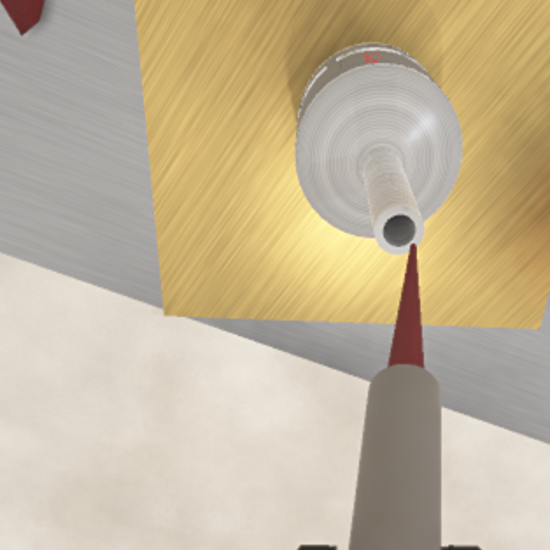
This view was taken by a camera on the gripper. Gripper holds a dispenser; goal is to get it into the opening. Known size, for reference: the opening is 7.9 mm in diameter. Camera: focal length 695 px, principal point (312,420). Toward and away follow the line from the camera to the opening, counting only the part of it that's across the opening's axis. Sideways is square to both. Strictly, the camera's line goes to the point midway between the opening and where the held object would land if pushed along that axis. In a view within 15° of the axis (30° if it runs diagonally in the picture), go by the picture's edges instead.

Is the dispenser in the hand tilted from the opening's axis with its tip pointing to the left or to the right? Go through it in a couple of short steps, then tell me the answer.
Tip at (413,246)
50 mm back along its center line: (405,377)
If it were straight, that would be at (448,356)
The difference has a component of 47.2 px to the left
At about 6.0 px/mm, that's 47.2 / 6.0 = 7.9 mm
Its rear end leans asin(7.9 / 50) = 9° that way, so its tip points to the right
Answer: Right
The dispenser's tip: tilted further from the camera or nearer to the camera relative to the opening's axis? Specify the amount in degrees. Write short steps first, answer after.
Tip at (413,246)
50 mm back along its center line: (405,377)
If it were straight, that would be at (448,356)
The difference has a component of 9.6 px further from the camera
At about 5.02 px/mm, that's 9.6 / 5.02 = 1.9 mm
Its rear end leans asin(1.9 / 50) = 2° that way, so its tip points nearer to the camera
Answer: 2° nearer
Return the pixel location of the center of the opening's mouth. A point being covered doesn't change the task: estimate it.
(399,230)
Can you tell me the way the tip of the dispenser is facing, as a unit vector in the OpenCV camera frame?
[0.14, -0.64, 0.76]
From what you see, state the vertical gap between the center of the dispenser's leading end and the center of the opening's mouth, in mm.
11.3
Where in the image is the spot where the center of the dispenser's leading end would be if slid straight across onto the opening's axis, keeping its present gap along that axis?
(404,248)
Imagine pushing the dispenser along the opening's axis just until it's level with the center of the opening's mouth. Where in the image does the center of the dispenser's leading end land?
(407,228)
